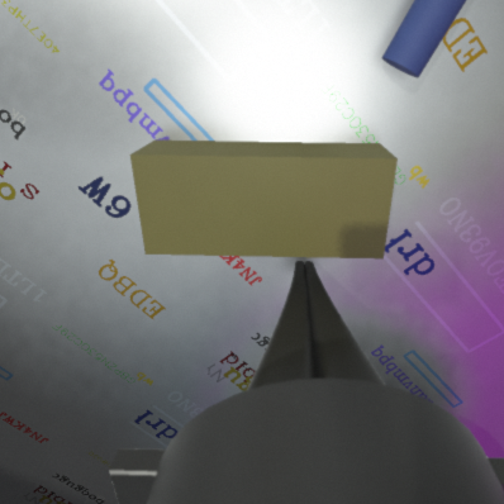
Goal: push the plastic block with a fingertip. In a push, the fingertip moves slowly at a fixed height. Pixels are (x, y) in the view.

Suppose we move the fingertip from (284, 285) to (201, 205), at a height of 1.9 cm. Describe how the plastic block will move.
It slides, and turns clockwise by about 30° (seen from above).
